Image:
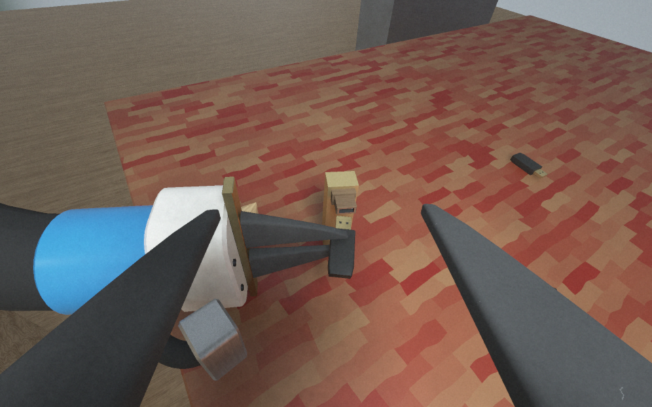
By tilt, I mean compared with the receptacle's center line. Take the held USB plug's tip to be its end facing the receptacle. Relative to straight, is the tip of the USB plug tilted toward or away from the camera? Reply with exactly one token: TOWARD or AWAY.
TOWARD
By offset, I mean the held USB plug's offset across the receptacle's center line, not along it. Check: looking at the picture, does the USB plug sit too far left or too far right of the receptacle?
Too far left
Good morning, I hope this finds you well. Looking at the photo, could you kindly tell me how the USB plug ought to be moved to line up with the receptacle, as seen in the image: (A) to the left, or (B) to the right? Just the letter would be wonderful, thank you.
B
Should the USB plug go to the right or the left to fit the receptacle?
It should go to the right.
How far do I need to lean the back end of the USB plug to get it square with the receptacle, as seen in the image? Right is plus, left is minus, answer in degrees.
15°
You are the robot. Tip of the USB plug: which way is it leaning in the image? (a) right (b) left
a
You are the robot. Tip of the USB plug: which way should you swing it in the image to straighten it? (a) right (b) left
b
